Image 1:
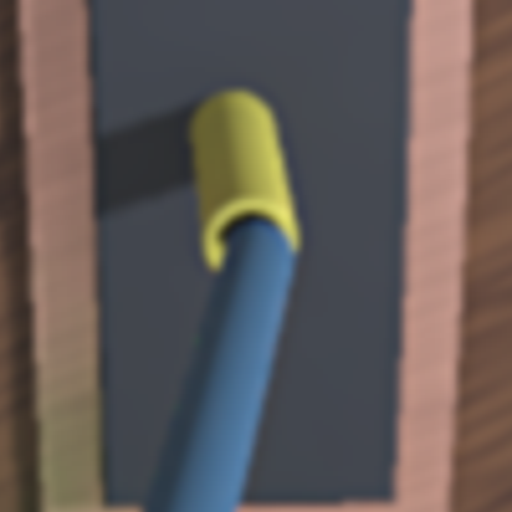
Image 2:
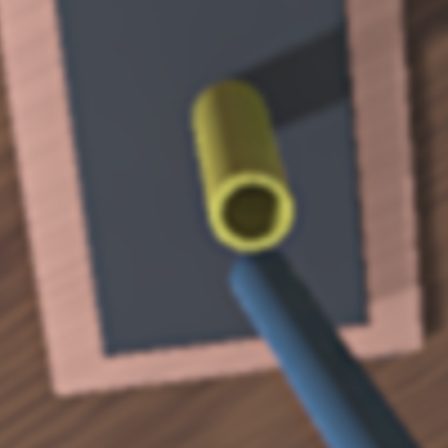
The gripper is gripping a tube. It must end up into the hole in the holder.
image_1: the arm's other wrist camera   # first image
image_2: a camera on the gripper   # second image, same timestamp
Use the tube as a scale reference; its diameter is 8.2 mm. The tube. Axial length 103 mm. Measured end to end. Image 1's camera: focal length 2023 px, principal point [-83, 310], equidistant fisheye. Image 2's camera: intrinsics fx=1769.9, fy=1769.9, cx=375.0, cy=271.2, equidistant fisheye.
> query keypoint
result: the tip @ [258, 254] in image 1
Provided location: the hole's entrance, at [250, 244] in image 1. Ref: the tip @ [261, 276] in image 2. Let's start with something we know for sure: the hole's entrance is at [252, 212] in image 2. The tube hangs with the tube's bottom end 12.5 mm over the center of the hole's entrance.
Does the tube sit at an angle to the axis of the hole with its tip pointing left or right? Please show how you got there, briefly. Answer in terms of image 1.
Tip at [258, 254]
50 mm back along its center line: [203, 462]
If it were straight, that would be at [291, 465]
The difference has a component of 87.0 px left
At about 10.67 px/mm, that's 87.0 / 10.67 = 8.2 mm
Its rear end leans asin(8.2 / 50) = 9° that way, so its tip points right
Final answer: Right
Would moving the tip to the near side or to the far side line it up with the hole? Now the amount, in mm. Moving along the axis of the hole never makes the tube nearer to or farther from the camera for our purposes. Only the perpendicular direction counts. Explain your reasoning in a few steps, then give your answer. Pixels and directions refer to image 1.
Image 1: tip at [258, 254], hole at [250, 244]
Image 2: tip at [261, 276], hole at [252, 212]
Let g be the gap along the axis, d the offset away from image 1's camera, and s the offset to the right in image 1
s ≈ 0.8 mm
In image 1 it looks 1.3 mm out along the axis: 0.39 g + 0.92 d = 1.3
In image 2 it looks 8.5 mm out along the axis: 0.39 g - 0.92 d + 0.03 s = 8.5
Solving: g = 12.5 mm, d = -3.9 mm
Final answer: Far side, 3.9 mm
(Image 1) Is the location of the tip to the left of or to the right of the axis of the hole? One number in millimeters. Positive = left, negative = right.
-0.8
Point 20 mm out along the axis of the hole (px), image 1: [260, 313]
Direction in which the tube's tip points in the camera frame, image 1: [0.25, -0.41, 0.87]
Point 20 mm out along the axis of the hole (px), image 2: [266, 271]
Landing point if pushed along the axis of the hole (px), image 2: [253, 239]
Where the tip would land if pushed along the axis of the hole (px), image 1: [252, 213]
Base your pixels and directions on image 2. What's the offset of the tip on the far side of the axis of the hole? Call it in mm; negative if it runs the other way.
4.0
